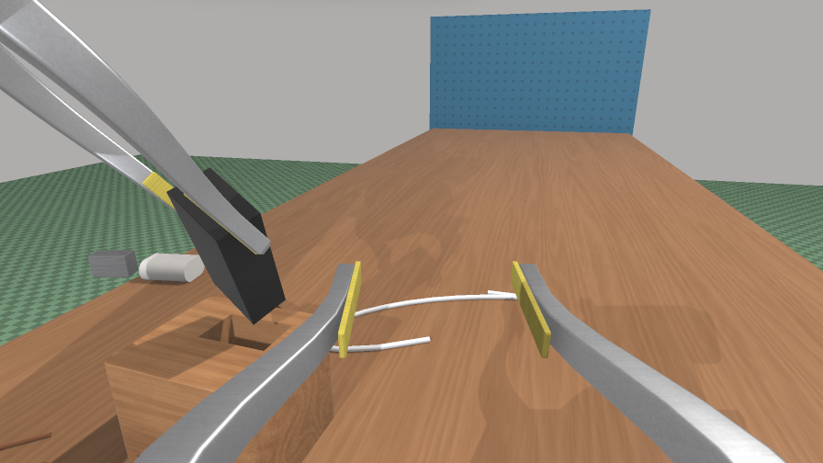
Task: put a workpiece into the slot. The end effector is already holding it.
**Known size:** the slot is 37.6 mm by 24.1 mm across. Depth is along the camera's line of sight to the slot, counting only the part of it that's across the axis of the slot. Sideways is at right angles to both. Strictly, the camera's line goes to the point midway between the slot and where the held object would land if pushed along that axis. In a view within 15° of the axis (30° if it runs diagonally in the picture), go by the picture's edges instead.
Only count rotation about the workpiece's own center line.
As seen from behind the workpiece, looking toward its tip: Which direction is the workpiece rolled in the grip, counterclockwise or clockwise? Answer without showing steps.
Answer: clockwise
